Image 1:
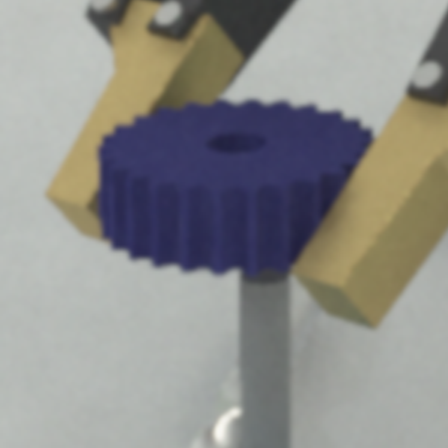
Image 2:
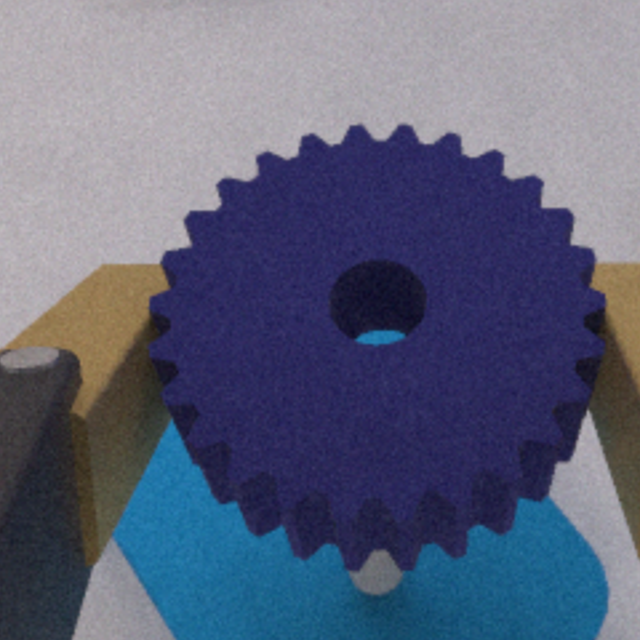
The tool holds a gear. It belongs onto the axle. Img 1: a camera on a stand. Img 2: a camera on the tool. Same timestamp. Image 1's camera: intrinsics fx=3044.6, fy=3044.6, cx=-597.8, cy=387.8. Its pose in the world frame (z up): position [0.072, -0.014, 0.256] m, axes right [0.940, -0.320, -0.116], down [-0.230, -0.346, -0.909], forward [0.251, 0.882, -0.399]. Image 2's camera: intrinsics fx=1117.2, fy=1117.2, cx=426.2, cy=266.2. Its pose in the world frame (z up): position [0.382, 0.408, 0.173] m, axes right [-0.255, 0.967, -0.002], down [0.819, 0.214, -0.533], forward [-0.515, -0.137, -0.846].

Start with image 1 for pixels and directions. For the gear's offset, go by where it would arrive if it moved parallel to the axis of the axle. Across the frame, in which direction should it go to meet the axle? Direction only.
right
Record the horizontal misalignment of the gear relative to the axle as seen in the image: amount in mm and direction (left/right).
4 mm left
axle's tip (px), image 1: [264, 274]
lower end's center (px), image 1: [236, 225]
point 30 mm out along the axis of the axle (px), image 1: [264, 102]
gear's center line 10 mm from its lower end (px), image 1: [236, 167]
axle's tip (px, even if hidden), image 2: [358, 432]
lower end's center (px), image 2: [383, 368]
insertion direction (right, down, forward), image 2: [0.00, 0.53, 0.85]
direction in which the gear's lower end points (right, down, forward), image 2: [0.00, 0.53, 0.85]
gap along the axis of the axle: 9 mm
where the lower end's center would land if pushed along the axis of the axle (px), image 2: [385, 405]
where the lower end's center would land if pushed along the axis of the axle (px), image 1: [237, 276]
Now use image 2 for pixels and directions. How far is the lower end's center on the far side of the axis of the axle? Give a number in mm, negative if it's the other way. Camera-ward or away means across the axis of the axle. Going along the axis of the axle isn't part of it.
3
